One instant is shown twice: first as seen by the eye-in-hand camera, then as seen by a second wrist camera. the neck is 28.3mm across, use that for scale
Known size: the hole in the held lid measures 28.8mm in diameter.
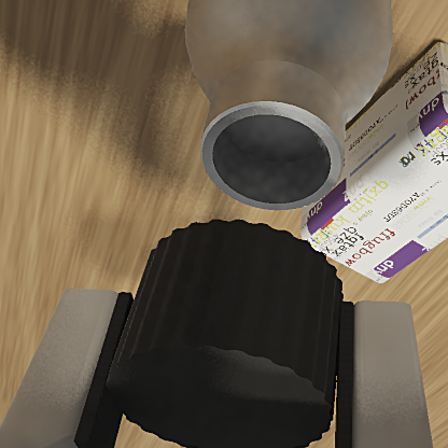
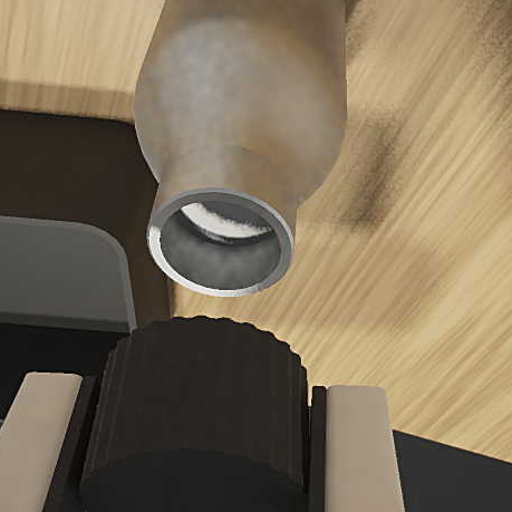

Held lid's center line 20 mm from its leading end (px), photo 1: x=222, y=396
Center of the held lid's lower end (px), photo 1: x=245, y=286
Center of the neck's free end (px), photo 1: x=271, y=162
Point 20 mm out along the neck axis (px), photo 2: x=207, y=328
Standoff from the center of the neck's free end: 3.10 cm
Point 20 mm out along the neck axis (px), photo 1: x=260, y=238
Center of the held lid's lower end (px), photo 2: x=208, y=381
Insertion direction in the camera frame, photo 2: [0.04, -0.75, 0.66]
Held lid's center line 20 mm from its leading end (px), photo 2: x=197, y=495
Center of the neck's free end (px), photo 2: x=220, y=248
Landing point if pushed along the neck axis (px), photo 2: x=227, y=249
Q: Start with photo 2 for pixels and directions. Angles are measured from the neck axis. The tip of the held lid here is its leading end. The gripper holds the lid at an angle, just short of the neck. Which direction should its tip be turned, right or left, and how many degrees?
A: Right, 2.5 degrees
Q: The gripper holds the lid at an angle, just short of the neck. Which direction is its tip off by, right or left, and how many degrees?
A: Left, 2.5 degrees
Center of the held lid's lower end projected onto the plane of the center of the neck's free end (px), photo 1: x=264, y=160
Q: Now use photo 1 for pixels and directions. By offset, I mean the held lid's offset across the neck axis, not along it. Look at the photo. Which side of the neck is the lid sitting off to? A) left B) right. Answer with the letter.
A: A
